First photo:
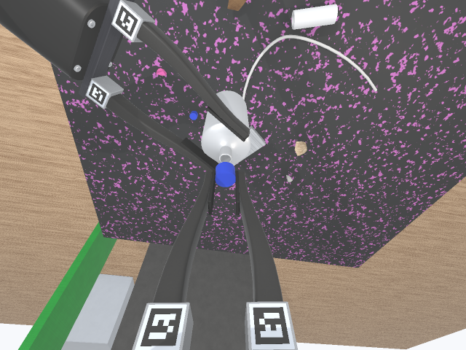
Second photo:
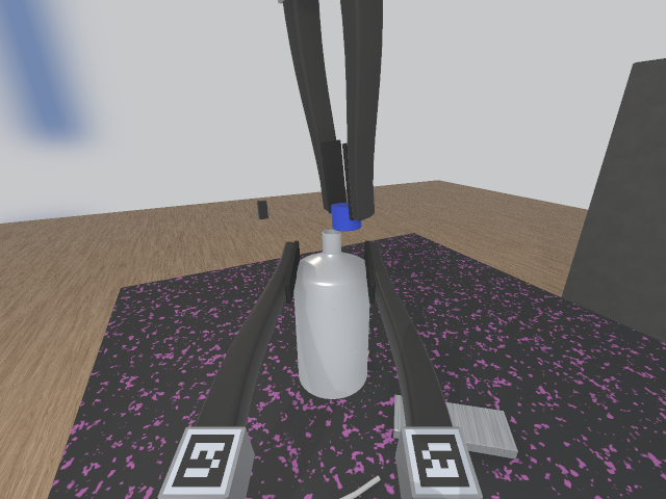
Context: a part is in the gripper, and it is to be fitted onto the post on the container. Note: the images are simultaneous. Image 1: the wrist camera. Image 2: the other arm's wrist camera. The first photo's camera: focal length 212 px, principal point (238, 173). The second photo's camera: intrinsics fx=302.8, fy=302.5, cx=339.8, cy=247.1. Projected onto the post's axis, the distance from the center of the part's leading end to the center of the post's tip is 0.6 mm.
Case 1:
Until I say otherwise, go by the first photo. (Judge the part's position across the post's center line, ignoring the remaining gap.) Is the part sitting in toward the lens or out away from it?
out
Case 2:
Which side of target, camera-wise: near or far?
Far.
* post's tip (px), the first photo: (225, 159)
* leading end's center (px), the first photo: (225, 169)
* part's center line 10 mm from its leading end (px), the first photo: (225, 177)
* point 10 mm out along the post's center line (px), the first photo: (225, 166)
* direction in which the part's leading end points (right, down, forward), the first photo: [-0.08, -0.64, 0.76]
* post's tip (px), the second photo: (331, 231)
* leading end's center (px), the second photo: (346, 227)
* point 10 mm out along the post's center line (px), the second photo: (331, 214)
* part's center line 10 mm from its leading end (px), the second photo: (346, 210)
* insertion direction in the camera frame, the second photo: [0.00, 0.94, 0.34]
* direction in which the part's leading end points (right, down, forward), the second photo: [0.04, 0.95, 0.30]
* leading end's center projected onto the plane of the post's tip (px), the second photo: (346, 228)
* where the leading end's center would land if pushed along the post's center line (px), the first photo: (225, 168)
